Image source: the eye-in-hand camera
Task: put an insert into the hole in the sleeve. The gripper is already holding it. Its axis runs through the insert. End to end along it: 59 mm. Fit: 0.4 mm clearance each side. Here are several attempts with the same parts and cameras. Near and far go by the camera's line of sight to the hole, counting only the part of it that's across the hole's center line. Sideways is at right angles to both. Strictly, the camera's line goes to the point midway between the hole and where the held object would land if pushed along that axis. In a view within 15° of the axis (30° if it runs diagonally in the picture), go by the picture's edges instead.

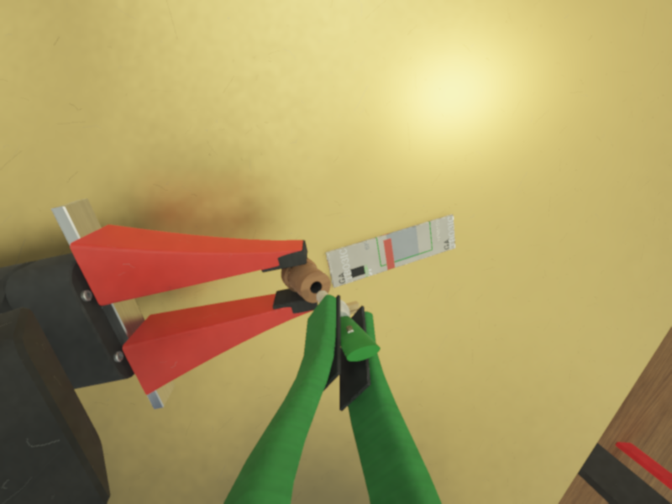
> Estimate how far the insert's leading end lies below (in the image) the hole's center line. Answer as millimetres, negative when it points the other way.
1.3
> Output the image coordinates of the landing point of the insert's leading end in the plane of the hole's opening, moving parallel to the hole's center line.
(314, 290)

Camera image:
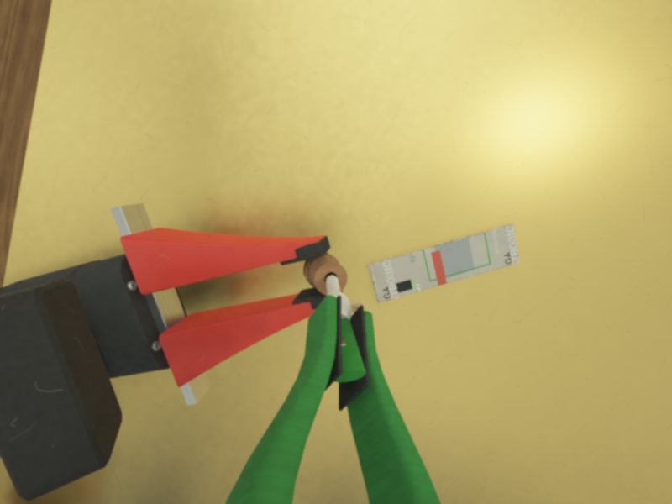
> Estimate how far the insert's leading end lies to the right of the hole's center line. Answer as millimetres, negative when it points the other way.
-0.1
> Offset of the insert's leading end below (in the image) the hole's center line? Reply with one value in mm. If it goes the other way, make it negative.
0.3
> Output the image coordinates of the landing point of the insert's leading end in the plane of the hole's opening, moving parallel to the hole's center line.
(330, 279)

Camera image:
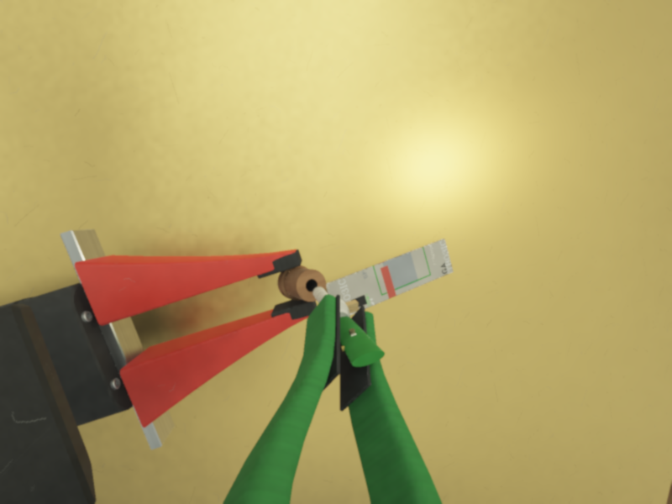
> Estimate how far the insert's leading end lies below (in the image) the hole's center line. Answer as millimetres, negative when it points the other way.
2.3
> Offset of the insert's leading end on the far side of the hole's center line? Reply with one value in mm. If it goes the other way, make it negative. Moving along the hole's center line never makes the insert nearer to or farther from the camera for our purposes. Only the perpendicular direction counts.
-0.4
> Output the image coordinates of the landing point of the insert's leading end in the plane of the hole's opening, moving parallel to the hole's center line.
(309, 290)

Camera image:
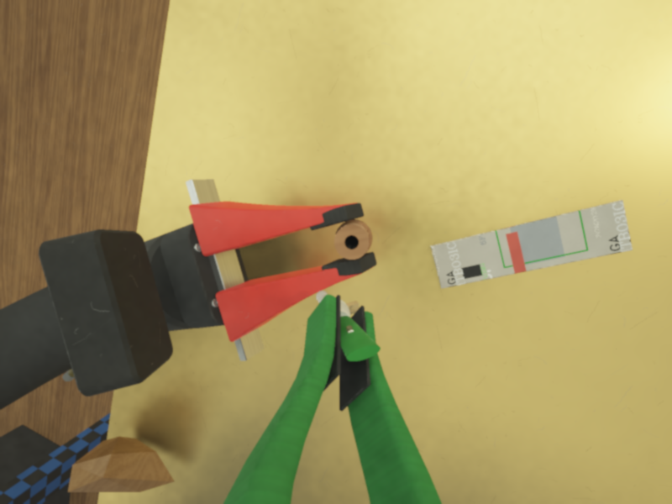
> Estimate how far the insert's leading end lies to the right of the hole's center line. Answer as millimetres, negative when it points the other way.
-12.9
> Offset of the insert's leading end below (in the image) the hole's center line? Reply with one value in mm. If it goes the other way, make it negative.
23.9
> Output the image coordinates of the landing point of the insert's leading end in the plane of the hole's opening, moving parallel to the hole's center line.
(322, 295)
